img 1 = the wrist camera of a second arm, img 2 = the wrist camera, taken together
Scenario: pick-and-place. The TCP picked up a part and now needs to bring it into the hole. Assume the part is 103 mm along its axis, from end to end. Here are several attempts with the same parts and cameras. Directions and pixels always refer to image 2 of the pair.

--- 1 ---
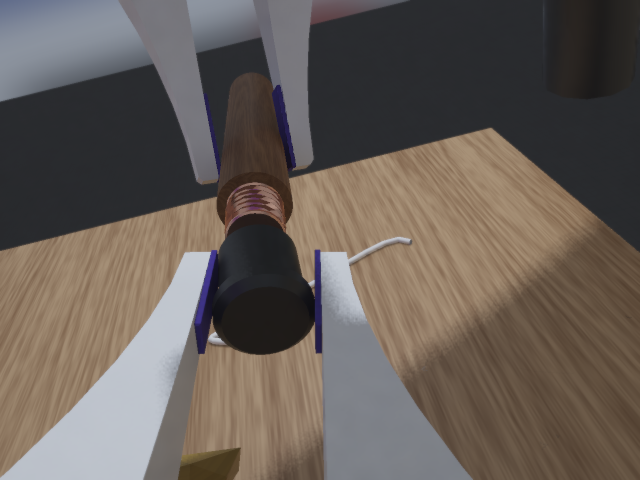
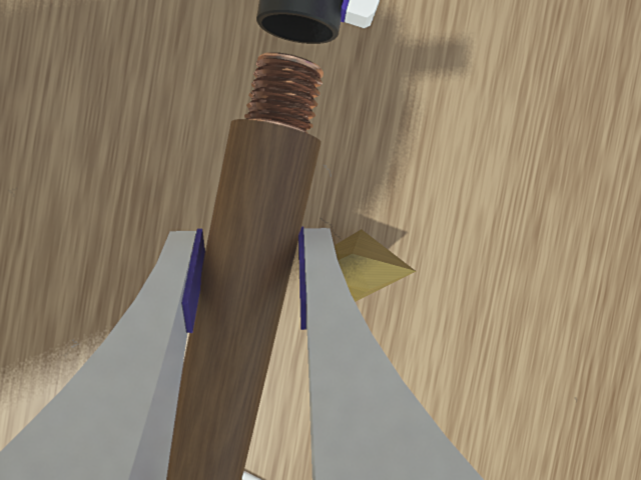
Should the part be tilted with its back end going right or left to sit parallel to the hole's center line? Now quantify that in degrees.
Right, 3 deg

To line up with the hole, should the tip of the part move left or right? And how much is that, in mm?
0 mm

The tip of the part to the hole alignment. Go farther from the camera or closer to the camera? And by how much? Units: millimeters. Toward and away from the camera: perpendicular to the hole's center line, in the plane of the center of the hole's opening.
0 mm
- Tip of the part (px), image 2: (291, 64)

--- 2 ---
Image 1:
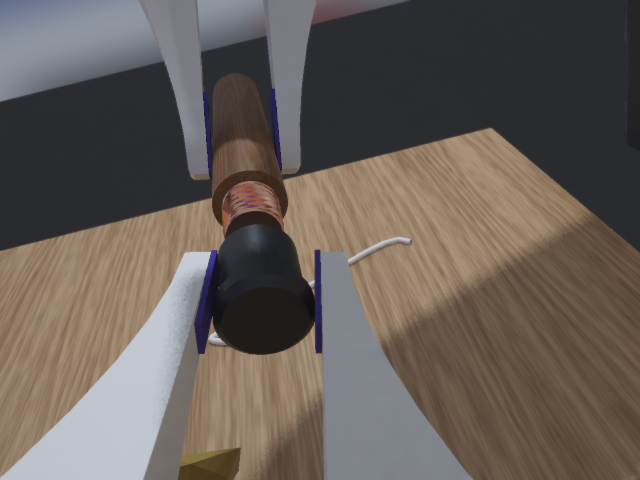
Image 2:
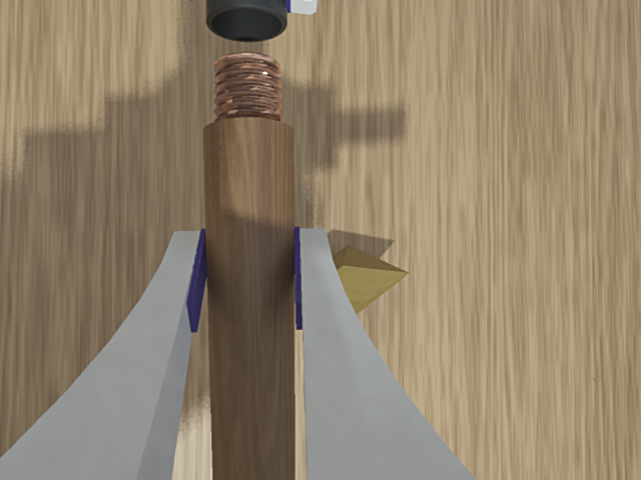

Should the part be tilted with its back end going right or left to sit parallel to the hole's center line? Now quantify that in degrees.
0 deg

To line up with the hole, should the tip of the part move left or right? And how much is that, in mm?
0 mm

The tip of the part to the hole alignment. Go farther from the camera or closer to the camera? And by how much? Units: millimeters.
0 mm
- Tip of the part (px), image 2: (247, 64)

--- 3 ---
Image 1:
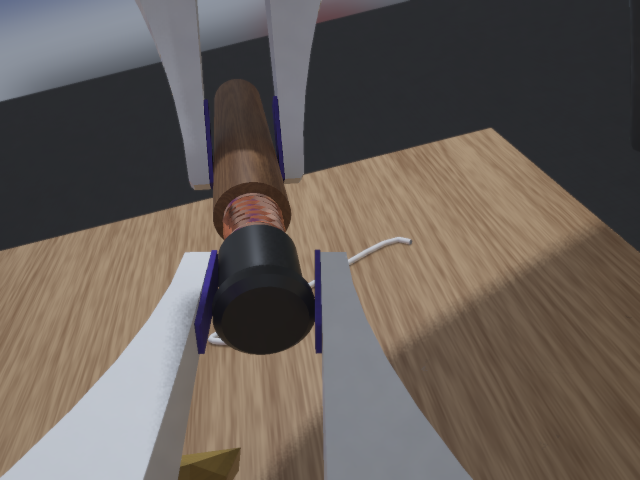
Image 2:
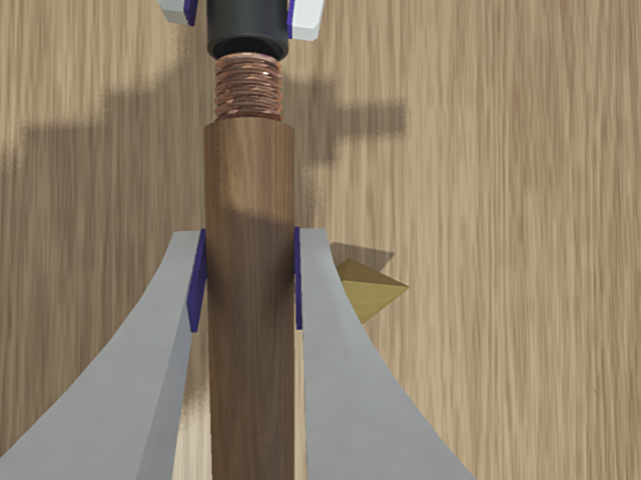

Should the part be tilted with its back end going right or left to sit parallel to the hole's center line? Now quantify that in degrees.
0 deg

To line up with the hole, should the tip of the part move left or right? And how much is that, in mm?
0 mm

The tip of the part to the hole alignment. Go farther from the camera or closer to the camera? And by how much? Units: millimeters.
0 mm
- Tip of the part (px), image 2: (248, 64)

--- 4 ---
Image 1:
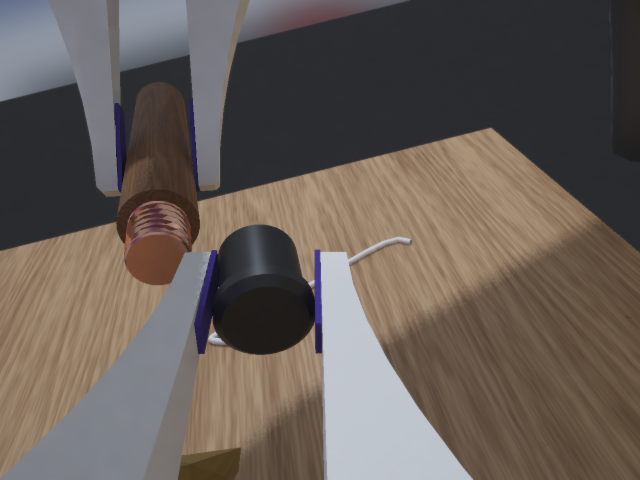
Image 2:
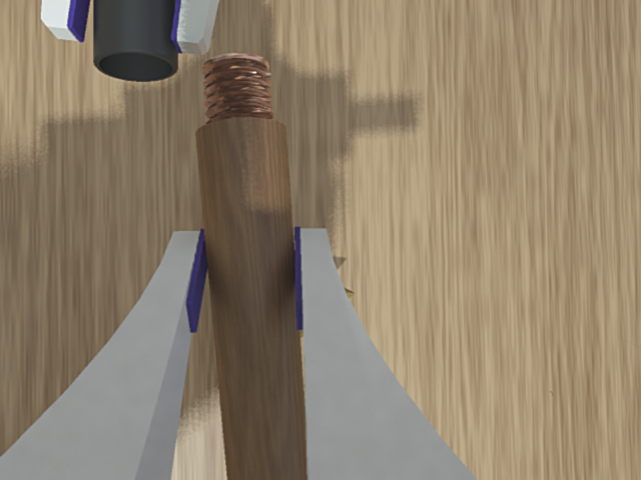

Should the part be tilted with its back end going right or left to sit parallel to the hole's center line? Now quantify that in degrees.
Left, 3 deg

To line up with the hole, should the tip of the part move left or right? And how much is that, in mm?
Left, 23 mm

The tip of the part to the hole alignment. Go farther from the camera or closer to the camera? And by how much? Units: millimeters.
Farther, 5 mm
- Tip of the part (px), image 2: (236, 65)

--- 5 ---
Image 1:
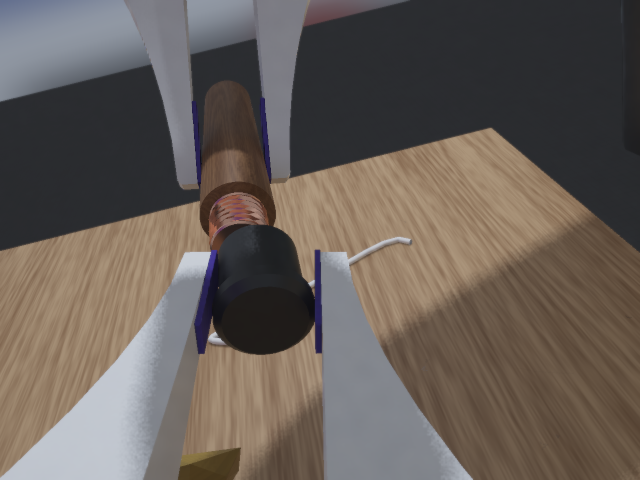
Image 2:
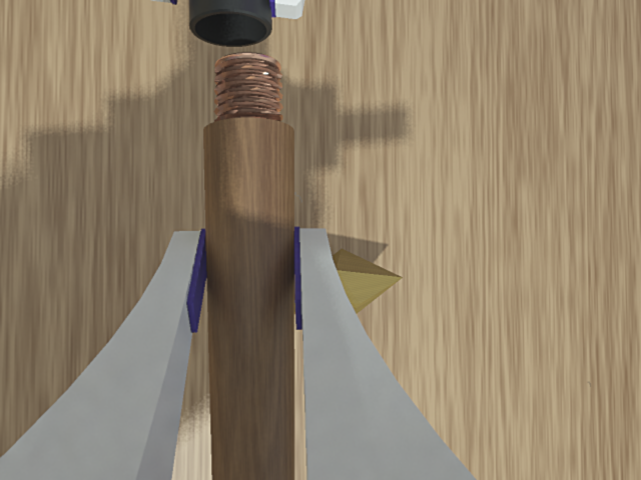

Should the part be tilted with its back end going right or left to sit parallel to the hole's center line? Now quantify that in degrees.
0 deg

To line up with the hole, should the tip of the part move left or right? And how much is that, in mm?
Left, 4 mm

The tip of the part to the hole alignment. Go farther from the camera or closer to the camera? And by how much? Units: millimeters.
Closer, 2 mm
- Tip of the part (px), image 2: (248, 64)

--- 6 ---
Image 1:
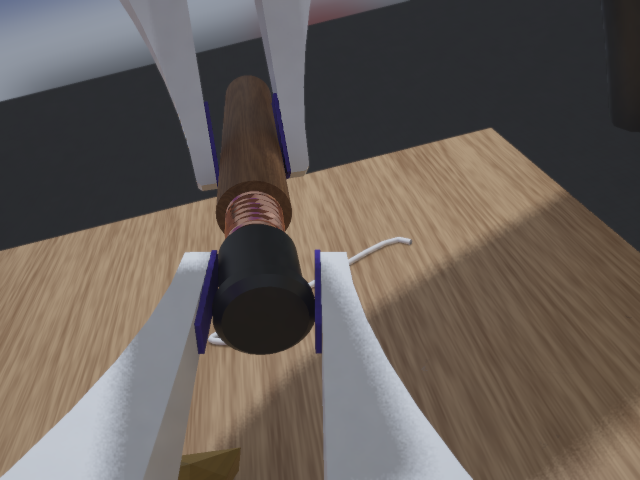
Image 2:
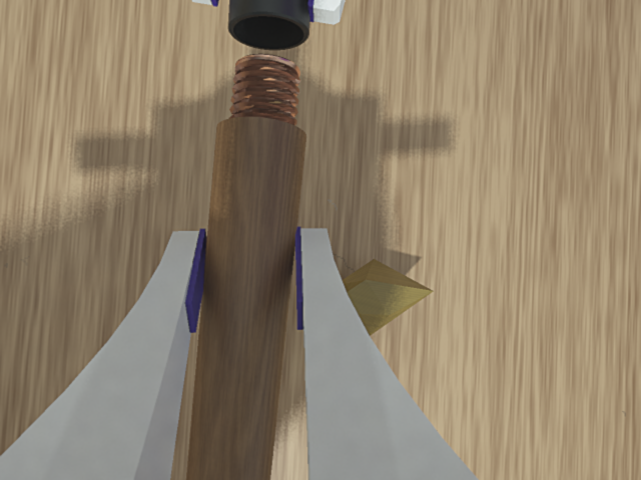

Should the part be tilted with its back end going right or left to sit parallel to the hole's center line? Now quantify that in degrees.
Right, 3 deg

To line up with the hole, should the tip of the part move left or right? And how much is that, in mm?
0 mm

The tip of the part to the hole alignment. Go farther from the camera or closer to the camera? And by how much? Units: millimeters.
Closer, 2 mm
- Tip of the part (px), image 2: (268, 67)
